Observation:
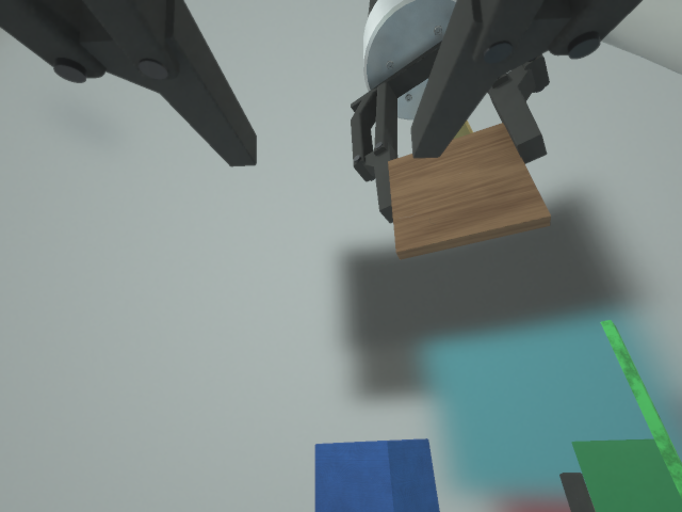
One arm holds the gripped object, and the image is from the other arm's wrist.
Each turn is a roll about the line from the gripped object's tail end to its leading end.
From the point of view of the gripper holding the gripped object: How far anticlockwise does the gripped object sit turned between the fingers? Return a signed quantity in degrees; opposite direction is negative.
12.1
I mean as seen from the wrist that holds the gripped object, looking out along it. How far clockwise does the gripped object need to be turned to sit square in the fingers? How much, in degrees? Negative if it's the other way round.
12.1
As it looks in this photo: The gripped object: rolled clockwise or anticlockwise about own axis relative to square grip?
Clockwise
